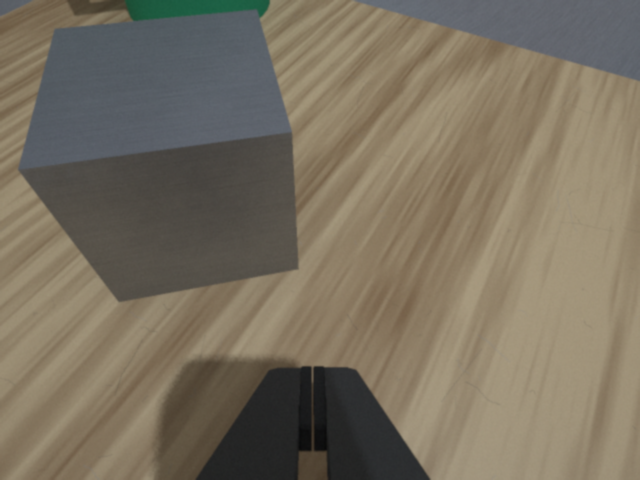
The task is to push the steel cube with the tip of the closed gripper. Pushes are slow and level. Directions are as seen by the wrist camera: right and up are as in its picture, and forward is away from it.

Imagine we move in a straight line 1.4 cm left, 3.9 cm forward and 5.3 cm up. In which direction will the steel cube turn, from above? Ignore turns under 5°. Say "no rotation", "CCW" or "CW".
CCW

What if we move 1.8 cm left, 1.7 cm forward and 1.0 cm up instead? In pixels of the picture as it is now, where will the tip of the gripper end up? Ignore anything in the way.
(238, 314)
